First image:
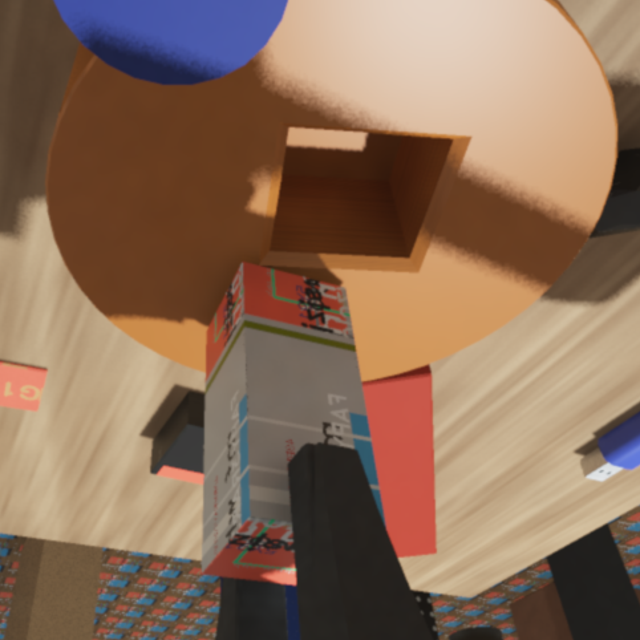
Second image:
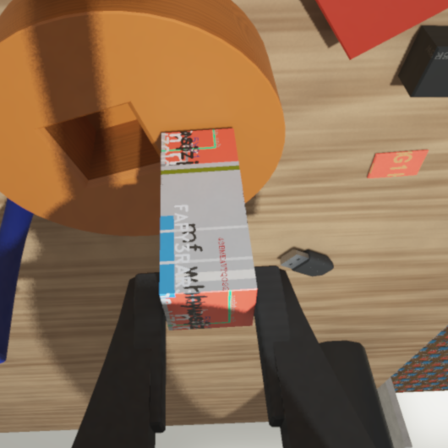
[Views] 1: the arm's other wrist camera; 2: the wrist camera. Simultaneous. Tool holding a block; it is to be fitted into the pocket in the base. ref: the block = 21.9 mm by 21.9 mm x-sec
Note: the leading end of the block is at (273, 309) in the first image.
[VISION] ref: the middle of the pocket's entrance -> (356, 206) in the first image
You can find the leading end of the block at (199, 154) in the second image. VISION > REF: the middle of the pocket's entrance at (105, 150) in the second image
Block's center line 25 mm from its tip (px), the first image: (281, 413)
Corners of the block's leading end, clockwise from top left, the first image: (242, 260), (345, 287), (300, 351), (206, 330)
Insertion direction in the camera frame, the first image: [-0.03, -0.73, 0.68]
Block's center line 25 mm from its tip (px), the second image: (203, 220)
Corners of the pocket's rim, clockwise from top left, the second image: (42, 132), (127, 107), (162, 166), (87, 184)
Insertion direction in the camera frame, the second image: [-0.03, -0.73, 0.68]
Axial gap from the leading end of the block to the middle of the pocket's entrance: 1.0 mm
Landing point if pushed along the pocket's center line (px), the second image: (198, 151)
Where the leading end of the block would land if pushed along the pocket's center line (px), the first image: (273, 305)
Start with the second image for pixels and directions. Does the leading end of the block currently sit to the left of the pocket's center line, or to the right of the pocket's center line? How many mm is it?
29.8 mm right
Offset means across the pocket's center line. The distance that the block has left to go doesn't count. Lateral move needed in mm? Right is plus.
-29.8 mm
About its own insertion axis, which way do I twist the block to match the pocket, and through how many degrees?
Counterclockwise, through 15 degrees.
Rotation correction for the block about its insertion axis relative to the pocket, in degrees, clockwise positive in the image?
-15
